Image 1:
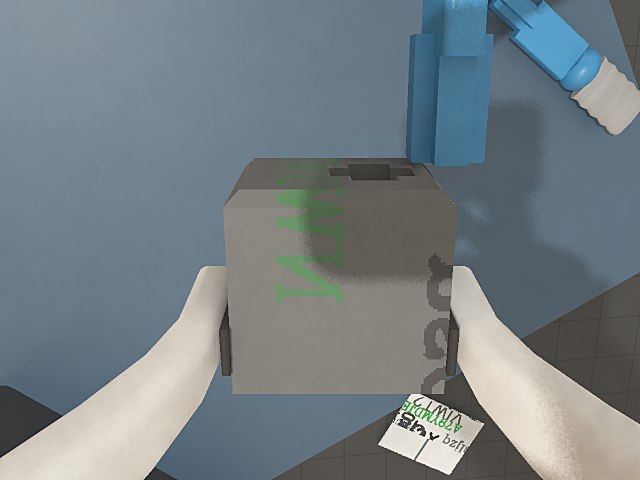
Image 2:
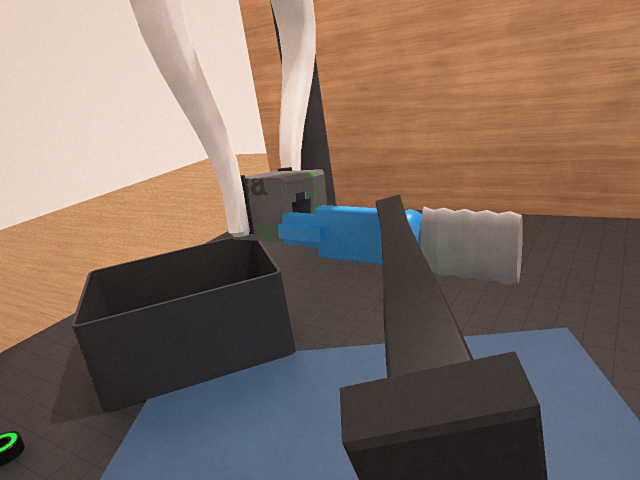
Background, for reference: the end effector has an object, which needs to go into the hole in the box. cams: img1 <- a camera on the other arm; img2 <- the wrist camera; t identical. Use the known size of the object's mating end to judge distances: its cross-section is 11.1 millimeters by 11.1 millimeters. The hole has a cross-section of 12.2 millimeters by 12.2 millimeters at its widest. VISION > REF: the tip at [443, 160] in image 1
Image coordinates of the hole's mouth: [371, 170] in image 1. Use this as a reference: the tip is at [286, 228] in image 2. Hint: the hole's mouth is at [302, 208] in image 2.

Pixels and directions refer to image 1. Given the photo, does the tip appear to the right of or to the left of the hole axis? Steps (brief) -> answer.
Tip at [443, 160], hole at [371, 170]
Gap along the axis ≈ 0.4 mm
Pushed straight in, it lands at [443, 163]
Its miss has a component of 71.7 px to the right
Scale that way ≈ 6.72 px/mm
Offset = 71.7 / 6.72 = 10.7 mm
So: Right
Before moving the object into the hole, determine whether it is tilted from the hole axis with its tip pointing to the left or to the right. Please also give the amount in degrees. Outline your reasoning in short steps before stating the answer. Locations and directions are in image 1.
Tip at [443, 160]
20 mm back along its center line: [451, 23]
If it were straight, that would be at [452, 22]
The difference has a component of 0.9 px to the left
At about 7.04 px/mm, that's 0.9 / 7.04 = 0.1 mm
Its back end leans asin(0.1 / 20) = 0° that way
So: 0°
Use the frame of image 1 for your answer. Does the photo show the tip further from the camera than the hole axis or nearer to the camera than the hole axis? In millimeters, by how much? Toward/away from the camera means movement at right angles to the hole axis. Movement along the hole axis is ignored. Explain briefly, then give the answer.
Image 1: tip at [443, 160], hole at [371, 170]
Image 2: tip at [286, 228], hole at [302, 208]
Let g be the gap along the axis, d the offset away from image 1's camera, and s the offset to the right in image 1
s ≈ 10.7 mm
In image 1 it looks 1.7 mm out along the axis: 0.98 g + 0.21 d - 0.01 s = 1.7
In image 2 it looks 7.3 mm across the axis (down is positive): 1.0 d + 0.03 s = 7.3
Solving: g = 0.3 mm, d = 7.0 mm
So: Further, 7.0 mm
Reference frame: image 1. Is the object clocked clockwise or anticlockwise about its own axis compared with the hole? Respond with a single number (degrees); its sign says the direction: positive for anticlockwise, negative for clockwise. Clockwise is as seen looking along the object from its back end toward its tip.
1
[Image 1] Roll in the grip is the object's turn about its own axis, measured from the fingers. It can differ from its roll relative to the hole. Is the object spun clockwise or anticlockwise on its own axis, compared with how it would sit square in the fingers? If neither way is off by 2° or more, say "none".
Clockwise
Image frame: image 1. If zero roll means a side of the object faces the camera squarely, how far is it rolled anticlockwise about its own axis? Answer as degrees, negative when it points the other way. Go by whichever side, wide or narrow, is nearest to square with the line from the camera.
12
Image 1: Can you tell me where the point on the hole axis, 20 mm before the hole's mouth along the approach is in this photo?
[375, 25]
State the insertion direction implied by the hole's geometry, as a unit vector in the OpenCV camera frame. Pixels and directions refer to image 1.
[0.00, 0.95, 0.32]
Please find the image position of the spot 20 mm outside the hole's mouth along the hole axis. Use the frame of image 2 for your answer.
[346, 208]
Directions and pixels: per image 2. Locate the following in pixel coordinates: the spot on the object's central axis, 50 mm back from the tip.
[413, 239]
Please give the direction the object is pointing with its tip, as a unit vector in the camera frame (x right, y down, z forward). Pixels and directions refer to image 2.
[-0.84, -0.09, 0.54]
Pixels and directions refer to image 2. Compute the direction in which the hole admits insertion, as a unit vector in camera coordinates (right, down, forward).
[-0.84, -0.04, 0.55]
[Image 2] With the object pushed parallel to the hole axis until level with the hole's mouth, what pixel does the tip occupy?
[286, 227]
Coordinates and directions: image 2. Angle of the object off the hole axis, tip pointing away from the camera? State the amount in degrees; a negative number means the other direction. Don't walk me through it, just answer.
-1
